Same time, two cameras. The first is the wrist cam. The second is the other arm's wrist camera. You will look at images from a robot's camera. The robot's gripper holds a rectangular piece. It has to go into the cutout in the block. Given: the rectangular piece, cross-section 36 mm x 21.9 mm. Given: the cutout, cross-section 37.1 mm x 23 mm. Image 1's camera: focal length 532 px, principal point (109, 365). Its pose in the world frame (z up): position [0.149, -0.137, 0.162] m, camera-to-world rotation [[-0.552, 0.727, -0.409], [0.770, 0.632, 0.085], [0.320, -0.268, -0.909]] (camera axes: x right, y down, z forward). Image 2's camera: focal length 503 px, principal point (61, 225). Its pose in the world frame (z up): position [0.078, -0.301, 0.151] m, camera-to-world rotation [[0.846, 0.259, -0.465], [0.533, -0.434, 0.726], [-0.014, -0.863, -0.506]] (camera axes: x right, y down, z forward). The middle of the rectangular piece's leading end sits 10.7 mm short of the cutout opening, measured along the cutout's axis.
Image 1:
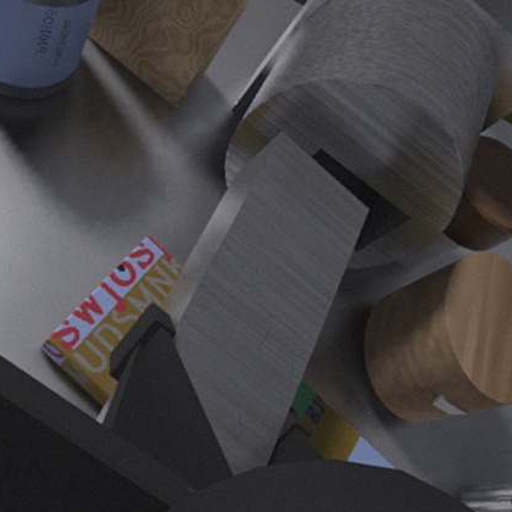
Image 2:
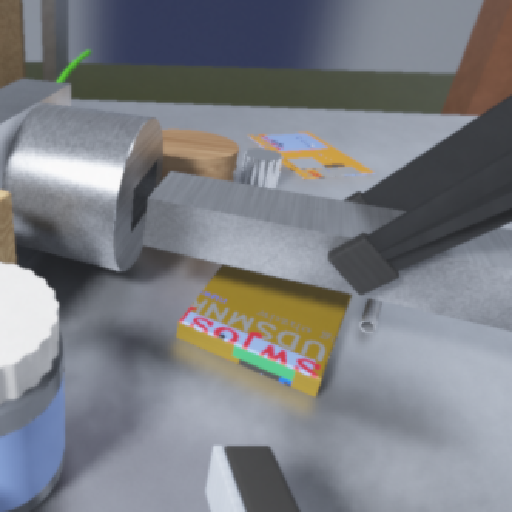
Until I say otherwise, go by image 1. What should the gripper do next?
Turn the rectangular piece 4 degrees counterclockwise, as seen from its back end. Shift the rectangular piece 13.2 mm right and 9.5 mm away from the camera. Then push it straight in.
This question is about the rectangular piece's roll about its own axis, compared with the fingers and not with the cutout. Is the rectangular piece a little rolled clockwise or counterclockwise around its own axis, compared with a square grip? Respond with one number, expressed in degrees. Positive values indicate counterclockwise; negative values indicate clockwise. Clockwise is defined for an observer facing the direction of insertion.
0
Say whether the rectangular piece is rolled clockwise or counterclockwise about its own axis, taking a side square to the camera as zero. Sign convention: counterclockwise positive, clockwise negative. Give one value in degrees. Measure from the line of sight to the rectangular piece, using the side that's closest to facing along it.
-24
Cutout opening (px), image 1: (340, 203)
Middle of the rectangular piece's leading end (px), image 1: (300, 190)
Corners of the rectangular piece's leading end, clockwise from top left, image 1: (236, 172), (281, 131), (369, 209), (316, 240)
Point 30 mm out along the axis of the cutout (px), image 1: (312, 268)
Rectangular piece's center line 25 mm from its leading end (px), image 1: (273, 246)
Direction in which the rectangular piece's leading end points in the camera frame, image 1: [0.46, -0.79, 0.40]
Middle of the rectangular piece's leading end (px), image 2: (157, 206)
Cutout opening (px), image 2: (144, 194)
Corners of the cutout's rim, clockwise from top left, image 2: (157, 159), (154, 199), (130, 233), (133, 189)
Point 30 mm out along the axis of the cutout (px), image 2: (207, 207)
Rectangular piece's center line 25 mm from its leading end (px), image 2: (214, 218)
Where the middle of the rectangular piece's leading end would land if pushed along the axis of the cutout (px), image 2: (134, 201)
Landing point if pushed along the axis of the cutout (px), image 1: (311, 168)
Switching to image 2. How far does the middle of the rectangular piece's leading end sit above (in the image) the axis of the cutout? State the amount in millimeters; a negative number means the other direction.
-4.1
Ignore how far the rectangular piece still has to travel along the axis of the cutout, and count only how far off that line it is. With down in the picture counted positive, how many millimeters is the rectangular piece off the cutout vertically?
4.1 mm
